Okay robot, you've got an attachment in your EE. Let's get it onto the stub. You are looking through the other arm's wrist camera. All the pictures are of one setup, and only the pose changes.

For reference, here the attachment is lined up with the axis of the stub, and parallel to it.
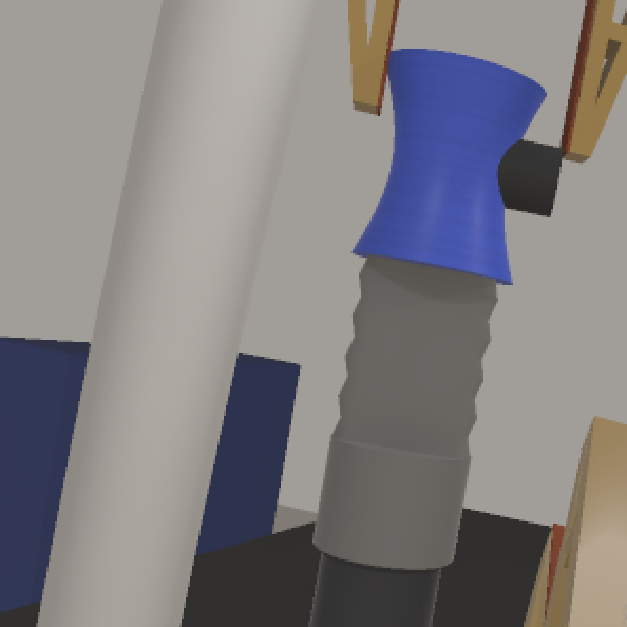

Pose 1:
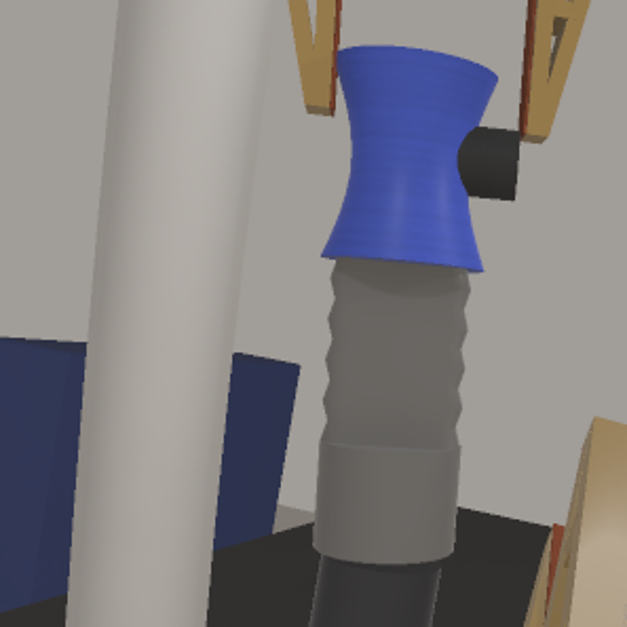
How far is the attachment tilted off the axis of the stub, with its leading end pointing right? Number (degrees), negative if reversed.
6
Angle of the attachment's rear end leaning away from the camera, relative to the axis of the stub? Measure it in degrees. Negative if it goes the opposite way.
0
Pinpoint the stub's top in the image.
(382, 557)
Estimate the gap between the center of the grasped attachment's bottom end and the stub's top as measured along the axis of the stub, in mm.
2

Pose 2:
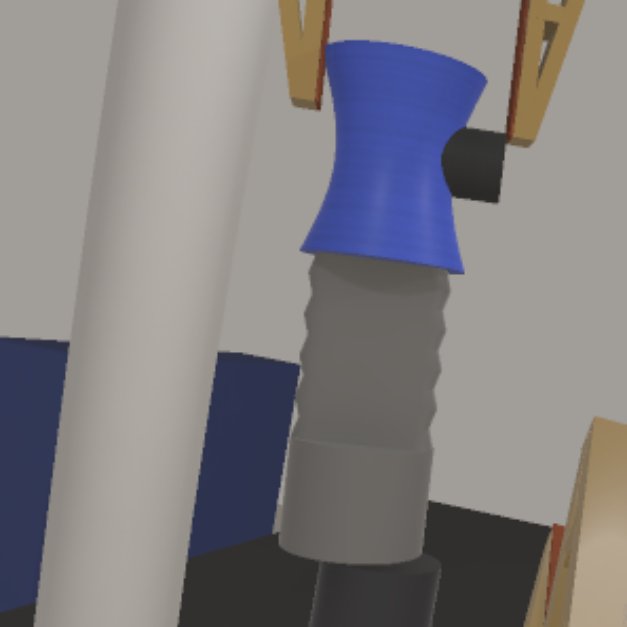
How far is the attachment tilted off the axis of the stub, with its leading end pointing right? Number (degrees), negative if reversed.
3
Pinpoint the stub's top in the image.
(382, 557)
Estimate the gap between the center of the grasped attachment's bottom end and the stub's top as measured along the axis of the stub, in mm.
1

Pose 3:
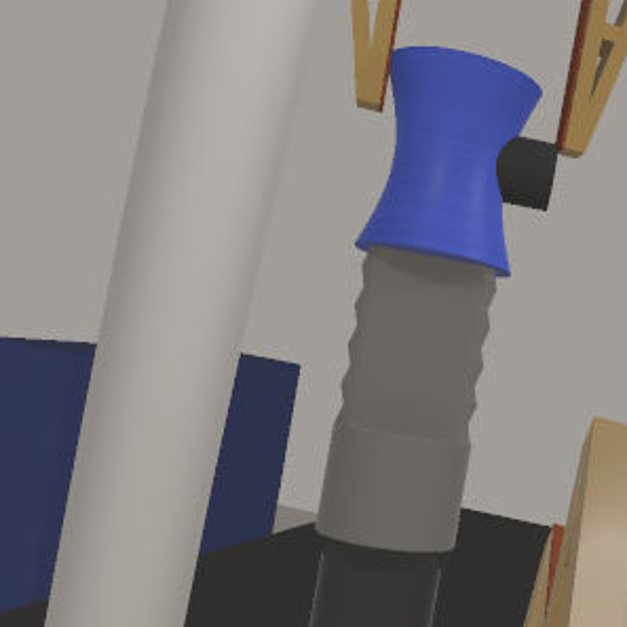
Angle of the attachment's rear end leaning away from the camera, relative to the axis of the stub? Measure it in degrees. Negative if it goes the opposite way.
4
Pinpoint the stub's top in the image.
(382, 557)
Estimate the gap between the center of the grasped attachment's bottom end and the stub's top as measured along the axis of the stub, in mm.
3

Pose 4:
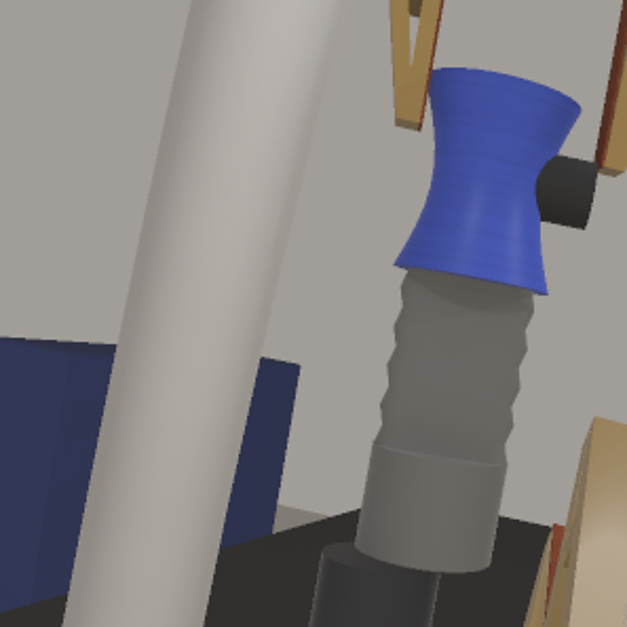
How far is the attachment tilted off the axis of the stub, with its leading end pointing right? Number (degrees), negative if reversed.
0
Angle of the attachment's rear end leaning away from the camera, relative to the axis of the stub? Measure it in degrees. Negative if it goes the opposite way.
0
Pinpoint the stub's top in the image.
(382, 557)
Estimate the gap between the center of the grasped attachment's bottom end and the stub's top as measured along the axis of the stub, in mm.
1
